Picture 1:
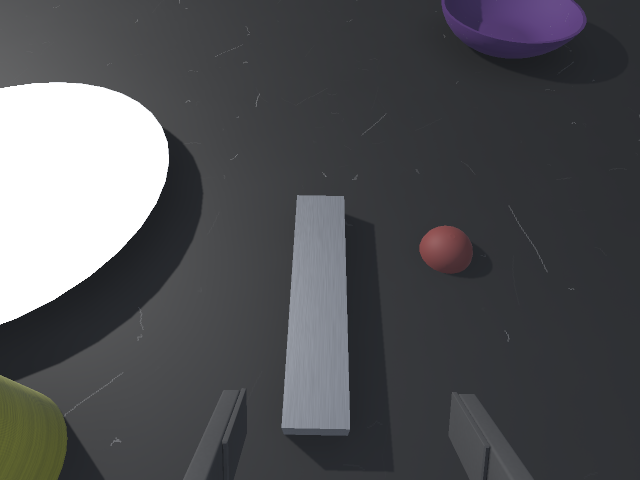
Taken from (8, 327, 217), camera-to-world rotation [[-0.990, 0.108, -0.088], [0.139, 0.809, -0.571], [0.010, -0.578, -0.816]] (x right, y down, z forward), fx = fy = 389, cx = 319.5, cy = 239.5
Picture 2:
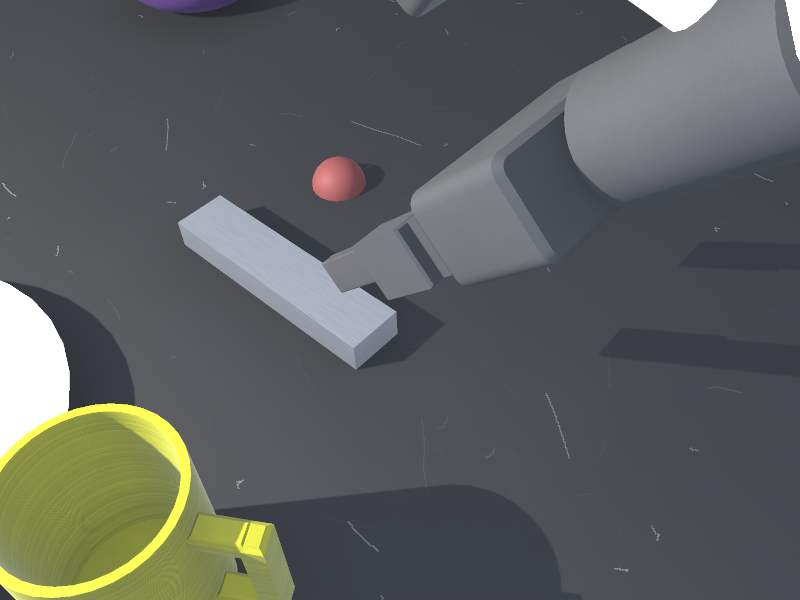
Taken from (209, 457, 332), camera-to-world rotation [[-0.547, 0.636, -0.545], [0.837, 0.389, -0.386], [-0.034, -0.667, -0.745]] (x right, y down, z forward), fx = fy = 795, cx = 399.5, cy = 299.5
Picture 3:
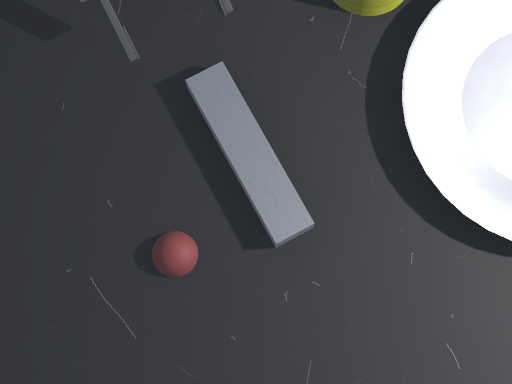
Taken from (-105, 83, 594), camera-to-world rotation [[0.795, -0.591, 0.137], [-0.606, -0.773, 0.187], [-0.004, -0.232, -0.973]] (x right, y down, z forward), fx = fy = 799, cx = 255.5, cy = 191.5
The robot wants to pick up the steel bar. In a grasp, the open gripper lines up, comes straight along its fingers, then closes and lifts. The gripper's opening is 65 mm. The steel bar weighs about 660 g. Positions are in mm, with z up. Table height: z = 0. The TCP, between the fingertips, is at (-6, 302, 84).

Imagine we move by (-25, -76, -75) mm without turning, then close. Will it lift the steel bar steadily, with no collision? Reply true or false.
false

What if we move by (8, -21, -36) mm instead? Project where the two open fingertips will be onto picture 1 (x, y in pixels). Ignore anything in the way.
(239, 378) and (392, 381)

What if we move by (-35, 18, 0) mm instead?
(365, 458) and (581, 461)

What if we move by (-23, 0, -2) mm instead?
(319, 401) and (516, 404)

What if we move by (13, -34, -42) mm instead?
(229, 355) and (372, 358)

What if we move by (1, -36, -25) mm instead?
(251, 334) and (403, 337)

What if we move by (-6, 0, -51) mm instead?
(279, 434) and (430, 436)

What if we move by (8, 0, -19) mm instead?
(231, 425) and (413, 428)
